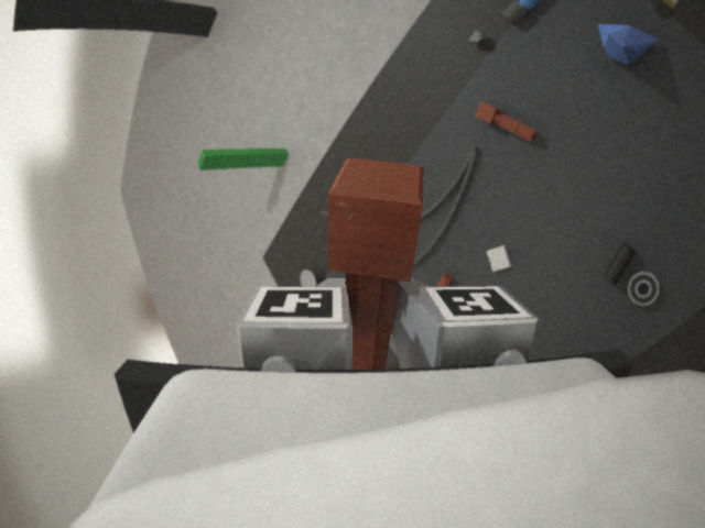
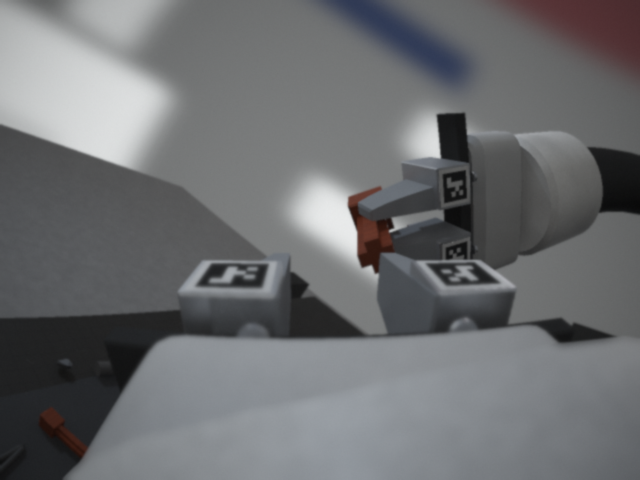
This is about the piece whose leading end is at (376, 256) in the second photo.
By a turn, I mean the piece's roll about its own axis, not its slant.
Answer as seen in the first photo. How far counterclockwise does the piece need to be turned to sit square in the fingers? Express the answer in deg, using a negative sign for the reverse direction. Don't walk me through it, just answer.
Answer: 12

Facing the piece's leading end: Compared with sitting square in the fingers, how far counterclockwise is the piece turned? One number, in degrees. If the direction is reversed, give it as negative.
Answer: 12
